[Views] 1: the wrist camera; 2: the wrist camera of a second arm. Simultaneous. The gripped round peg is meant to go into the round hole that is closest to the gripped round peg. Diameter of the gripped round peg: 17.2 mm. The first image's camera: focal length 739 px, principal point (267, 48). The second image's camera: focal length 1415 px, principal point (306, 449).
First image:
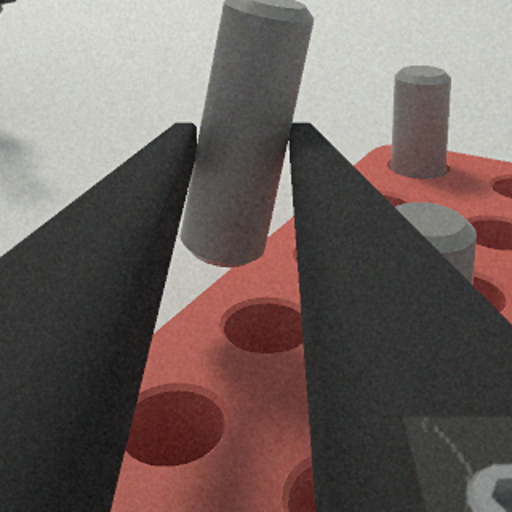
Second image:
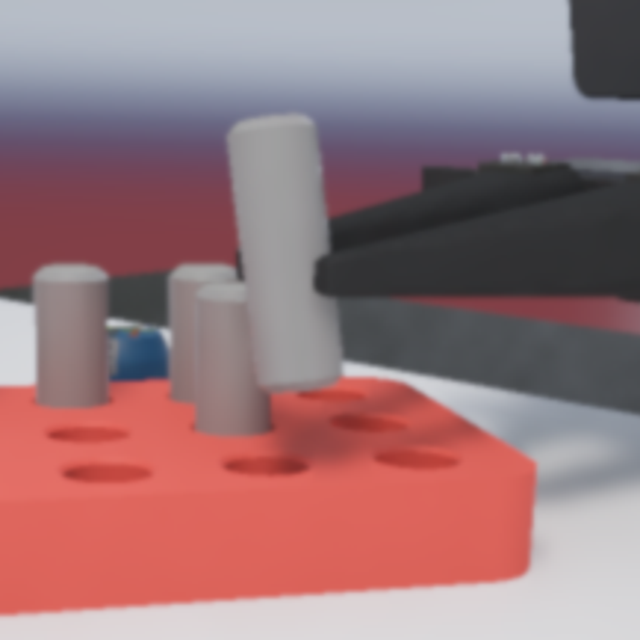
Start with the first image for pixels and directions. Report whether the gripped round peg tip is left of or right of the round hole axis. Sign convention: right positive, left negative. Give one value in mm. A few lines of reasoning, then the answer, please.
Lower end at (221, 249), round hole at (266, 323)
Gap along the axis ≈ 16.8 mm
Pushed straight in, it lands at (222, 324)
Its miss has a component of 44.7 px left
Scale that way ≈ 4.87 px/mm
Offset = 44.7 / 4.87 = 9.2 mm
Final answer: -9.2
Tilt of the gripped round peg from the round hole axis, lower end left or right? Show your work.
Lower end at (221, 249)
30 mm back along its center line: (249, 108)
If it were straight, that would be at (218, 106)
The difference has a component of 30.6 px right
At about 5.25 px/mm, that's 30.6 / 5.25 = 5.8 mm
Its upper end leans asin(5.8 / 30) = 11° that way, so its lower end points left
Final answer: left
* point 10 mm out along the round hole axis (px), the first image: (266, 279)
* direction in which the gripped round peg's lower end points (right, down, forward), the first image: [-0.19, 0.96, 0.22]
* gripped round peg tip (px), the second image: (302, 388)
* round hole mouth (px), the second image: (266, 463)
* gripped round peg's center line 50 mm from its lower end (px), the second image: (271, 128)
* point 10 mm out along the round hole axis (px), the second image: (267, 415)
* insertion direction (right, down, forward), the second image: [-0.03, 0.97, 0.25]
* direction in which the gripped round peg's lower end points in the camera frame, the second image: [0.12, 0.99, 0.12]
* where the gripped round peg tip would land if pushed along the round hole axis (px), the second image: (299, 472)
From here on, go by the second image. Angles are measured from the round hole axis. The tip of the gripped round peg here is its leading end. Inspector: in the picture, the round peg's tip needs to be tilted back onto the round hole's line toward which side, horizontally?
Left
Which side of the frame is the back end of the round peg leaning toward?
Left
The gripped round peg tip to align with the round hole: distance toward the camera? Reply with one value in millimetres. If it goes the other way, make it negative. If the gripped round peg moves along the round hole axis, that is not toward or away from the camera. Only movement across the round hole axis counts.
-6.3
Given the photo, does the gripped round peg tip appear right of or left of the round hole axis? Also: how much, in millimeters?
right, 6.7 mm
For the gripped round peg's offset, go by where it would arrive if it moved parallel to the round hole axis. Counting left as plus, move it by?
6.7 mm
